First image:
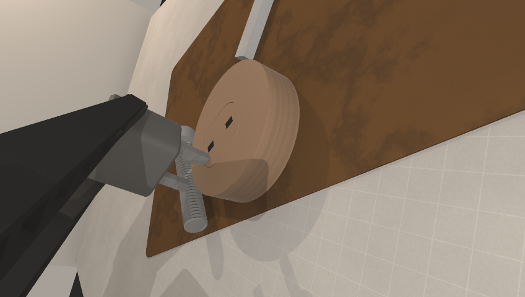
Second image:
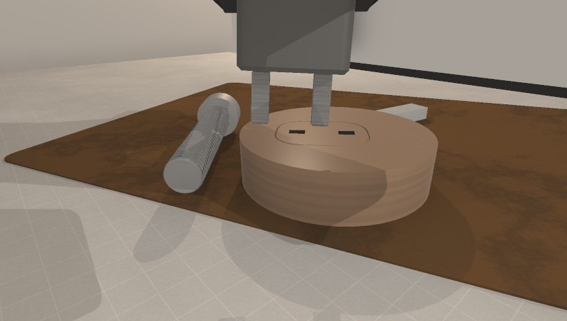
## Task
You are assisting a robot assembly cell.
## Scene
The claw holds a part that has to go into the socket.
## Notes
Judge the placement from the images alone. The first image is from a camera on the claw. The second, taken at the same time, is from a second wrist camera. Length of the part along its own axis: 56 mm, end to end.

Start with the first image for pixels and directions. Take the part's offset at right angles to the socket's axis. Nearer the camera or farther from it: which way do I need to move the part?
Farther from it.

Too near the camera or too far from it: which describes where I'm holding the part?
Too near the camera.

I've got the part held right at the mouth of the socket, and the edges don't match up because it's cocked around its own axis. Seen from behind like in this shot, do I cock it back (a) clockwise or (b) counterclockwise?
a

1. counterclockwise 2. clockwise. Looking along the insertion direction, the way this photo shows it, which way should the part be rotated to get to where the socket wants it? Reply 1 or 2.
2

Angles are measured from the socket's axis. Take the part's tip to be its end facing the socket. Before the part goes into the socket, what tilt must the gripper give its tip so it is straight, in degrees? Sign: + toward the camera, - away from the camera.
-5°

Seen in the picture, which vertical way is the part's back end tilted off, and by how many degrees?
Up, 7°

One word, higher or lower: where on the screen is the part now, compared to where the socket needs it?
lower

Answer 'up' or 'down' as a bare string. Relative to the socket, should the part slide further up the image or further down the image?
up

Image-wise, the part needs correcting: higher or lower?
Higher
